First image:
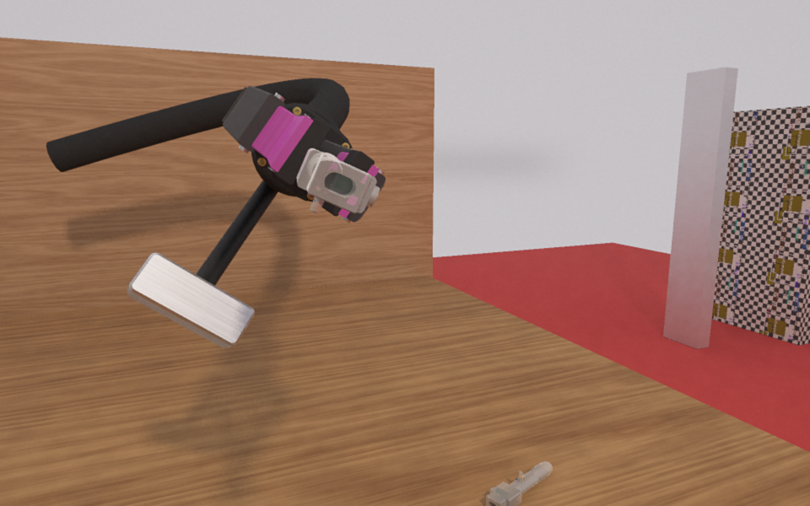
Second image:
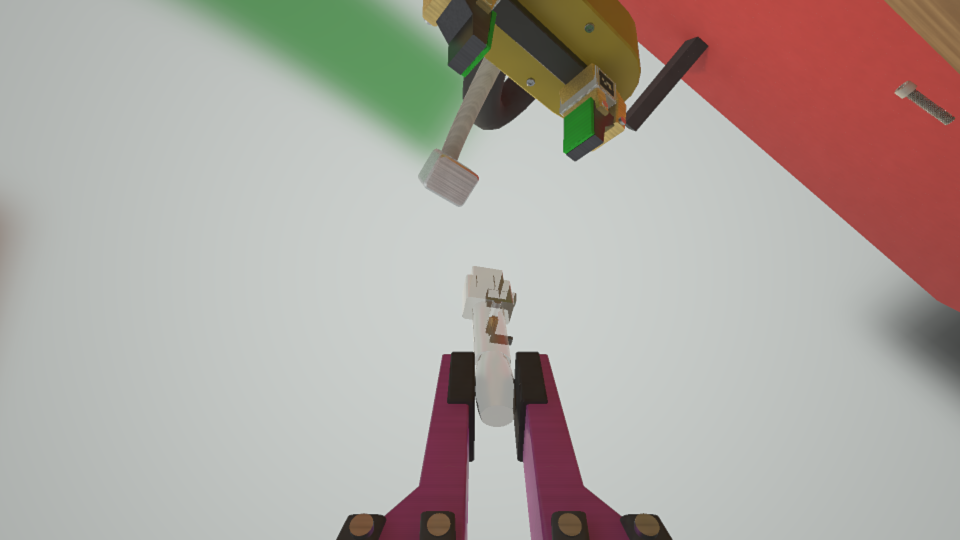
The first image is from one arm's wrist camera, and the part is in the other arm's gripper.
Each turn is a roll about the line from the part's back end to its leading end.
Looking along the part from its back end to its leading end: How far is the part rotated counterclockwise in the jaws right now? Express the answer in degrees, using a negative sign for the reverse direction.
-11.4

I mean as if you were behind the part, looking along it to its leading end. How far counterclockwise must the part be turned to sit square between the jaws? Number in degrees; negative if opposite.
11.4

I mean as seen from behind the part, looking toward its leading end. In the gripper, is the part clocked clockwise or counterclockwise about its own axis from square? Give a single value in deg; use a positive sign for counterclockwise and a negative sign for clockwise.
-11.4

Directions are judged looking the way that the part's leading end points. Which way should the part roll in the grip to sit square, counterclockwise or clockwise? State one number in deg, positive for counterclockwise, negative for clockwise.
11.4
